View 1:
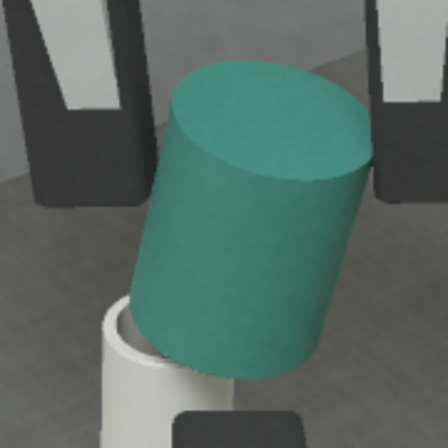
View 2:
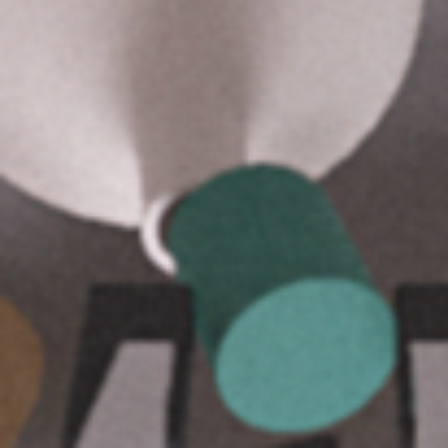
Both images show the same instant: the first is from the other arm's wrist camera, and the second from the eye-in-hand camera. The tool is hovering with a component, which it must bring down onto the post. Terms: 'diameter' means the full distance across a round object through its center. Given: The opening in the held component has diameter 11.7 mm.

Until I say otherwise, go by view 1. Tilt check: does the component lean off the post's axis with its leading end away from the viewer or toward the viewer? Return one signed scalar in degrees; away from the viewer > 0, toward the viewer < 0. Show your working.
If it were straight, the component would be seen about 53° from end-on
It's seen about 53° from end-on
Its tail end leans 53 - 53 = 0°
Answer: 0

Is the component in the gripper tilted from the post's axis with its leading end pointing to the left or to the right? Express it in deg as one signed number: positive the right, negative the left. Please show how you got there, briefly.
Leading end at (224, 317)
10 mm back along its center line: (250, 217)
If it were straight, that would be at (230, 213)
The difference has a component of 19.5 px to the right
At about 13.06 px/mm, that's 19.5 / 13.06 = 1.5 mm
Its tail end leans asin(1.5 / 10) = 9° that way, so its leading end points to the left
Answer: -9

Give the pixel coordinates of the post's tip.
(170, 324)

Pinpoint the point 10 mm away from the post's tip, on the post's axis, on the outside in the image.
(174, 222)

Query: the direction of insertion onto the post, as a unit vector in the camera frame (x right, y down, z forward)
[0.01, 0.79, 0.62]

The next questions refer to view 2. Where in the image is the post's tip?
(202, 229)

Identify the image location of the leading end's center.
(250, 233)

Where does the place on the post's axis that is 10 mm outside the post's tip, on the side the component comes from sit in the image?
(211, 292)

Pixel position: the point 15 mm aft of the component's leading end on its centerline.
(294, 328)

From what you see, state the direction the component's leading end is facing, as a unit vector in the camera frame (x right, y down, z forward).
[-0.28, -0.54, 0.79]

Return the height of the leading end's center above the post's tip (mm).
1.3 mm

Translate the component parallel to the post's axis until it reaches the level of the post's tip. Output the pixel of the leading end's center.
(249, 225)

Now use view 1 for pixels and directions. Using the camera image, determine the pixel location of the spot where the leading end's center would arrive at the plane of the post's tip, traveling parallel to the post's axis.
(223, 330)

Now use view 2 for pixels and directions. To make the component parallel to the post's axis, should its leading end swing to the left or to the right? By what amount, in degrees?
right, 9°

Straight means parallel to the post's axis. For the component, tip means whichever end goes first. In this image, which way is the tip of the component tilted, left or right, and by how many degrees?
Left, 9 degrees
